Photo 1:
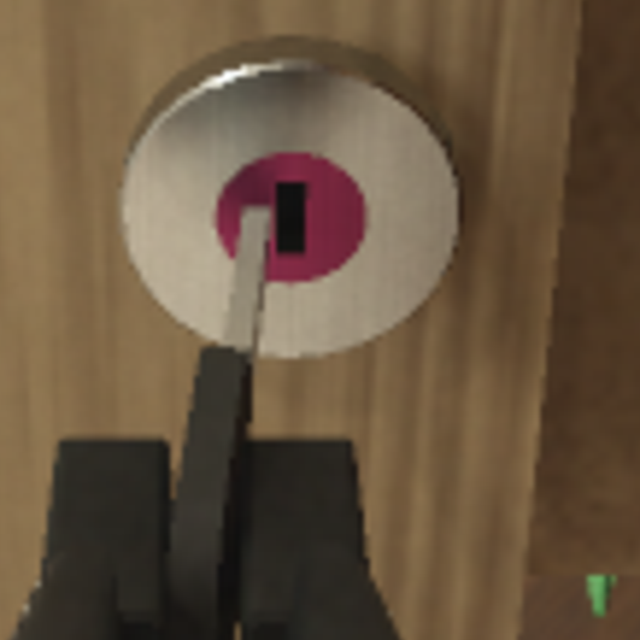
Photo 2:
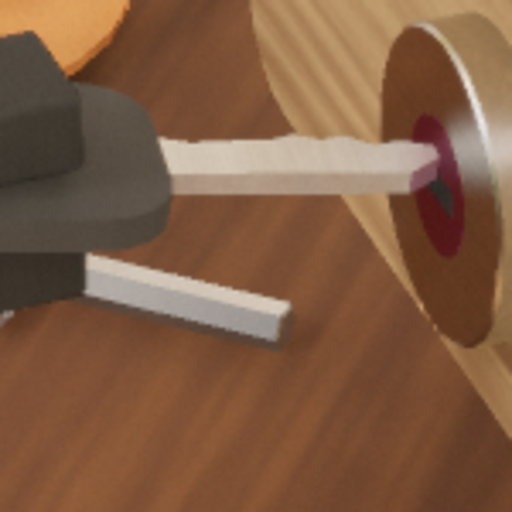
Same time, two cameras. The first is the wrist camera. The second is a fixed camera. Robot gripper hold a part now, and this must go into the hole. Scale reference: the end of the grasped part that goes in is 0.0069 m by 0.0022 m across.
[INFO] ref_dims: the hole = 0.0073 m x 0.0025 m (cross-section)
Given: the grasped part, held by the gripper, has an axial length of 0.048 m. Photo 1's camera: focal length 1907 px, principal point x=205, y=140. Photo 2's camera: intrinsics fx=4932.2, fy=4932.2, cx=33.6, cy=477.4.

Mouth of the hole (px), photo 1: x=291, y=218
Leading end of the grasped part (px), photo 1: x=259, y=218
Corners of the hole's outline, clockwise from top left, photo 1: x=276, y=180, x=307, y=181, x=305, y=255, x=275, y=255
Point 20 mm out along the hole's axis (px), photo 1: x=296, y=353
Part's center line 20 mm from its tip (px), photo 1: x=235, y=383
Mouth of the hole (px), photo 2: x=437, y=185
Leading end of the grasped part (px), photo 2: x=435, y=162
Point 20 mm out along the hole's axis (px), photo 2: x=221, y=224
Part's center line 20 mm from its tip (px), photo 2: x=210, y=163
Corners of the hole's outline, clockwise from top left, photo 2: x=422, y=152, x=453, y=194, x=452, y=219, x=421, y=177
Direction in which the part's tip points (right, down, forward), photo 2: [0.98, -0.02, 0.17]
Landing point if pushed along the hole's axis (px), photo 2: x=439, y=161
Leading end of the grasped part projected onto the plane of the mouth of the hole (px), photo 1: x=259, y=216

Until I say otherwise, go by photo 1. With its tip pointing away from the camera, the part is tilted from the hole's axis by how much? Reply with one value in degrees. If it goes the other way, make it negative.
-8

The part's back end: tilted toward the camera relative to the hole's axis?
No

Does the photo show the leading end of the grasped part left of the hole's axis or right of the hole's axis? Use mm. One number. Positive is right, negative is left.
-2.6

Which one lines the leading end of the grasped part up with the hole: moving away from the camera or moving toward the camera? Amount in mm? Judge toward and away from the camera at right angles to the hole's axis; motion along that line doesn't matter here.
0.3 mm away

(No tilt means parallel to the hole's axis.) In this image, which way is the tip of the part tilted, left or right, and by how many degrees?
Right, 6 degrees

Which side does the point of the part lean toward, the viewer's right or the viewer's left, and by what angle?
The viewer's right, 6°

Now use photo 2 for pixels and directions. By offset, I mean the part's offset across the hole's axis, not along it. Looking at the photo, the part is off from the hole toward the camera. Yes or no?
Yes
